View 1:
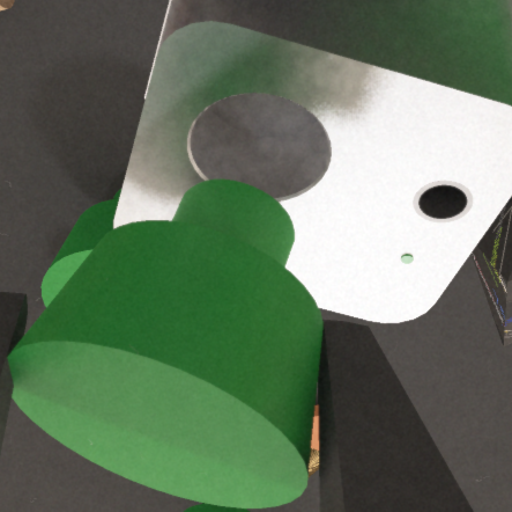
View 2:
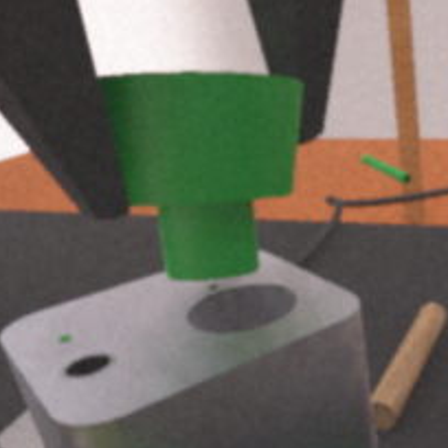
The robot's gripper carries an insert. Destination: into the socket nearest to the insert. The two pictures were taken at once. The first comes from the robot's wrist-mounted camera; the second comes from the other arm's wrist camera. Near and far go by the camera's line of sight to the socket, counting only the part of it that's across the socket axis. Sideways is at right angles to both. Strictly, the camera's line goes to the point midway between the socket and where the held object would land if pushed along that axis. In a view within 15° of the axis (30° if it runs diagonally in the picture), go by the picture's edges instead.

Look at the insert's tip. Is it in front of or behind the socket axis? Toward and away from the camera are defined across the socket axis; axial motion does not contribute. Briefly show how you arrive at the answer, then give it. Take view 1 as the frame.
View 1: tip at (239, 217), socket at (258, 150)
View 2: tip at (214, 273), socket at (243, 306)
Let g be the gap along the axis, d the offset away from view 1's camera, and s the offset to the right in view 1
s ≈ -1.5 mm
In view 1 it looks 10.2 mm out along the axis: 0.67 g + 0.75 d + 0.01 s = 10.2
In view 2 it looks 7.7 mm out along the axis: 0.91 g + 0.35 d - 0.23 s = 7.7
Solving: g = 4.3 mm, d = 9.7 mm
Answer: behind
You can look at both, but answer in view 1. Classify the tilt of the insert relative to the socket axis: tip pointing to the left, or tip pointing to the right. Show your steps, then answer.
Tip at (239, 217)
30 mm back along its center line: (168, 391)
If it were straight, that would be at (215, 385)
The difference has a component of 46.5 px to the left
At about 7.71 px/mm, that's 46.5 / 7.71 = 6.0 mm
Its tail end leans asin(6.0 / 30) = 12° that way, so its tip points to the right
Answer: right
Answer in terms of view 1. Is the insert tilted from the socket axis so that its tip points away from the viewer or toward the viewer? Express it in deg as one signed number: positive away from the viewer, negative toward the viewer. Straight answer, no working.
-8
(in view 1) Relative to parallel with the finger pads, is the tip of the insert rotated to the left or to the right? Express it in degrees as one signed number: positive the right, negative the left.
16
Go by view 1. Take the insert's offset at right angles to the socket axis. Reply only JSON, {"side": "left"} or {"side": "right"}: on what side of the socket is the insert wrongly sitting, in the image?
{"side": "left"}
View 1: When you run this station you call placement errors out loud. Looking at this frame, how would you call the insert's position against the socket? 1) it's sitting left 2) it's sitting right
1
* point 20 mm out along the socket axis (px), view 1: (245, 253)
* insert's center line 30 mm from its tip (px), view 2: (195, 119)
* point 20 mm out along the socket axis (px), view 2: (222, 208)
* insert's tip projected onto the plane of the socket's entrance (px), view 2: (219, 293)
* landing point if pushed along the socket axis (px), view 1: (242, 197)
